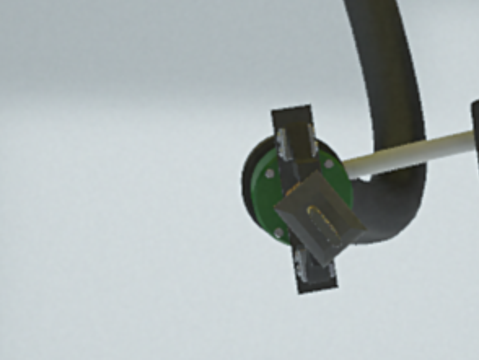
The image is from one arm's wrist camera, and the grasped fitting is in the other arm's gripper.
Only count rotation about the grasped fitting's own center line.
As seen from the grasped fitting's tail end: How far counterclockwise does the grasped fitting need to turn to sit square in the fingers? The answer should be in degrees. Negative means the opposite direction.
31

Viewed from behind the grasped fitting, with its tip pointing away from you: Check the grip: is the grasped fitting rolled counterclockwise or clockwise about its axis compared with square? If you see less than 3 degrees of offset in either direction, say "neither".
Clockwise
